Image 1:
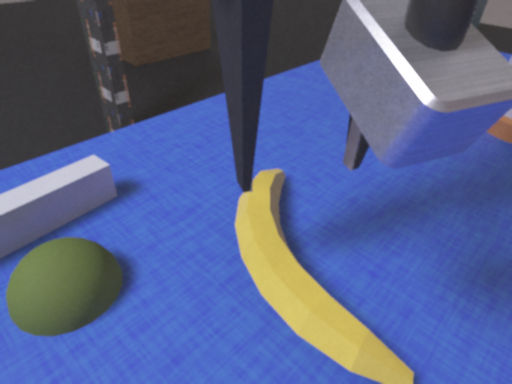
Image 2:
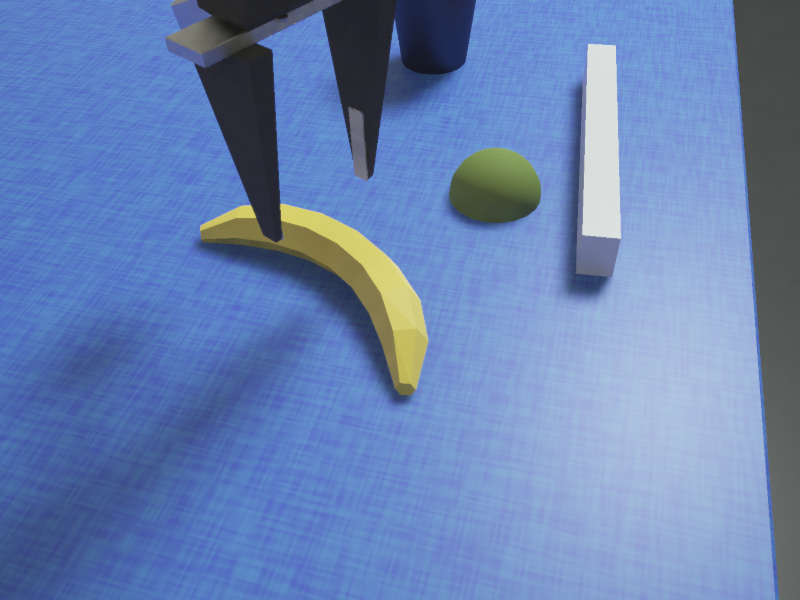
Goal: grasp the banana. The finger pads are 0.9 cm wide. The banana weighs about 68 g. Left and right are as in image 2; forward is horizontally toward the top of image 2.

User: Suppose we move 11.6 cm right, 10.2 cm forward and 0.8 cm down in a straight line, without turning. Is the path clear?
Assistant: Yes
